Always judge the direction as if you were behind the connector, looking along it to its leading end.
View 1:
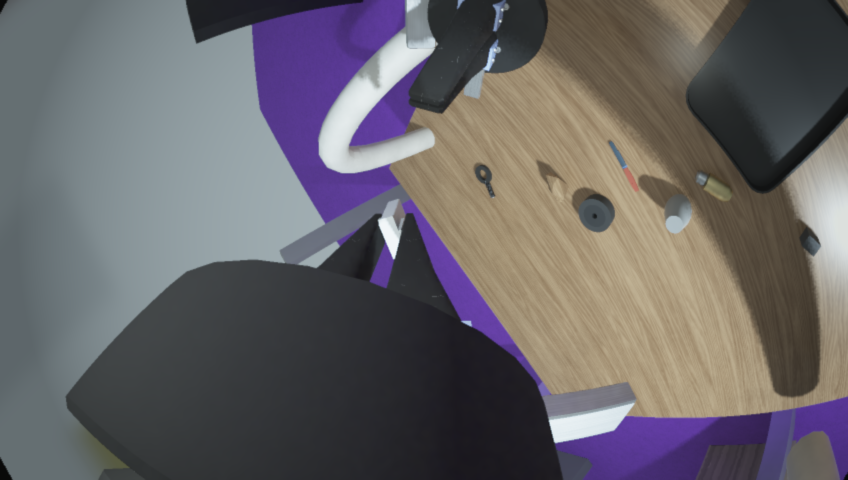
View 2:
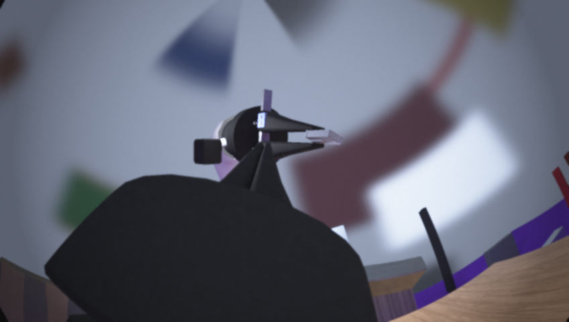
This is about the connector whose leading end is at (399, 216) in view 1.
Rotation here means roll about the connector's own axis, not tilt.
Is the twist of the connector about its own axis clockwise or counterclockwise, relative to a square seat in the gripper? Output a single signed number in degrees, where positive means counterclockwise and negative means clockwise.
17

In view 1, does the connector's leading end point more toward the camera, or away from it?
Away

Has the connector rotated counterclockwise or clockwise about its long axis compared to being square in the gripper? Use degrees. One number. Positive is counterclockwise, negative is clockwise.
17
